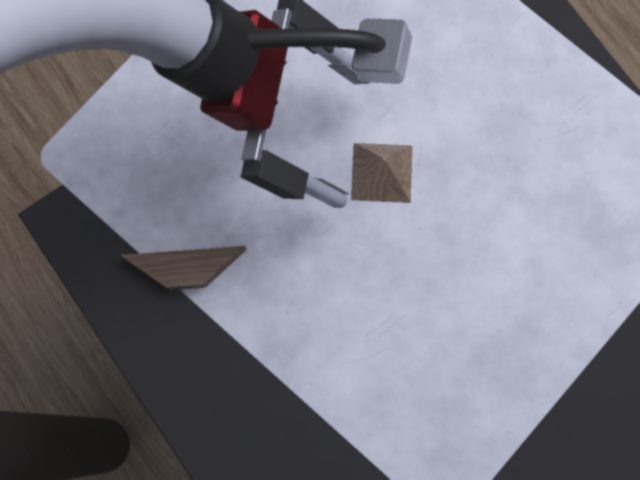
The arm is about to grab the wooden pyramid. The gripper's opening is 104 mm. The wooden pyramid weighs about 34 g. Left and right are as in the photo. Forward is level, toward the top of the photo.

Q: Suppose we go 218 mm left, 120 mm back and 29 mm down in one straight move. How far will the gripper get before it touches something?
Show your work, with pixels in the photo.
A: Path of the gripper's tip: (352, 137) to (113, 273)
Height above the table: 60 mm to 31 mm
Nothing is in the way.
Answer: All the way
